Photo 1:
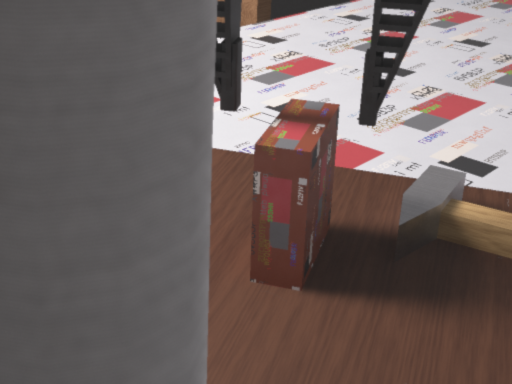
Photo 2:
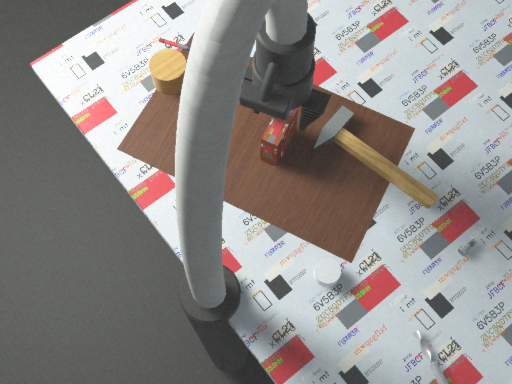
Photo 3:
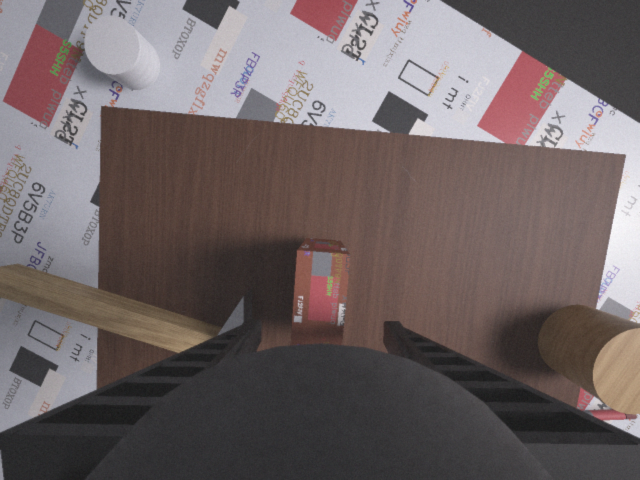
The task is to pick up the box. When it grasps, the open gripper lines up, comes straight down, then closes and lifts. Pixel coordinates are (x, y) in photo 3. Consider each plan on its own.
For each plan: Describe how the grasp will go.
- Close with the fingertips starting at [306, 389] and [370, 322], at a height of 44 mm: It slips out as the fingers close.
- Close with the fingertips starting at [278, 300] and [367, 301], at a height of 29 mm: It's held firmly, and lifts cleanly.
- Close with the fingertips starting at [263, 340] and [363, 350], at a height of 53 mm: It's held firmly, and lifts cleanly.
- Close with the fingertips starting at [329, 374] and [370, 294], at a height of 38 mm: It slips out as the fingers close.
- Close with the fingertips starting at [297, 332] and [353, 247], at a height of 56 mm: A finger hits the box on the way in.
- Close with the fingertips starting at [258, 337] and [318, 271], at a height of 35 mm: A finger hits the box on the way in.
